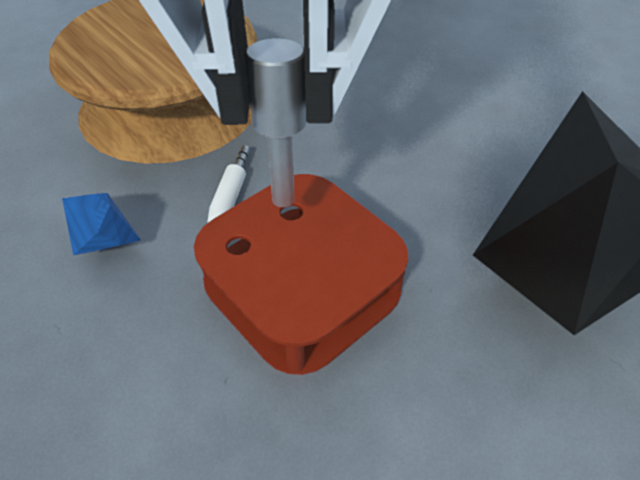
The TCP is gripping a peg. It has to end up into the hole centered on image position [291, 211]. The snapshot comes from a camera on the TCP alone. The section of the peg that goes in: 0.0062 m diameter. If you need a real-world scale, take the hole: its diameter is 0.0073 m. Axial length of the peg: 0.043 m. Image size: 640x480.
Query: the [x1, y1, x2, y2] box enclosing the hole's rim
[279, 202, 303, 219]
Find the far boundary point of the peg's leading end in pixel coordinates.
(283, 196)
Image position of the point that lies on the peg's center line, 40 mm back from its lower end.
(275, 64)
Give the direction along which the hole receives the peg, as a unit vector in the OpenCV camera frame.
[0.00, 0.64, 0.77]
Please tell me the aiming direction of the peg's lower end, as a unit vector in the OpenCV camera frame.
[-0.01, 0.72, 0.69]
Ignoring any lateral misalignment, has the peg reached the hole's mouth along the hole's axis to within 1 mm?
No
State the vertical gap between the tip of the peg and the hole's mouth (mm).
14.5 mm
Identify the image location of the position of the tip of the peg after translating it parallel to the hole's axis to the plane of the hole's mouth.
(286, 235)
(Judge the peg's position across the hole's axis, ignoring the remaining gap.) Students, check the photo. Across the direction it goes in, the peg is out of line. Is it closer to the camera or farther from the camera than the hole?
Closer
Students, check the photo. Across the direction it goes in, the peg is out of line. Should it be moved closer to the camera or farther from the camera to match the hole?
Farther
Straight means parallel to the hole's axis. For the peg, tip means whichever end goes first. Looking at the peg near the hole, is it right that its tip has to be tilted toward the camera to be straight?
No
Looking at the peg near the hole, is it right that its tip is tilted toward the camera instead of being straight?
Yes
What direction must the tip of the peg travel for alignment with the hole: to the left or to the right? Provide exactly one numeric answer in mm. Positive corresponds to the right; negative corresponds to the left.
2.1
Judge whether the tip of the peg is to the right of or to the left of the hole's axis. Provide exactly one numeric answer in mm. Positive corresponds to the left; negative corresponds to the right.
2.1
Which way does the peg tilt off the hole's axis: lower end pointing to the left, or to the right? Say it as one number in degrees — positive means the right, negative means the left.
-1
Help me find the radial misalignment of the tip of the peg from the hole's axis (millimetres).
10.0 mm
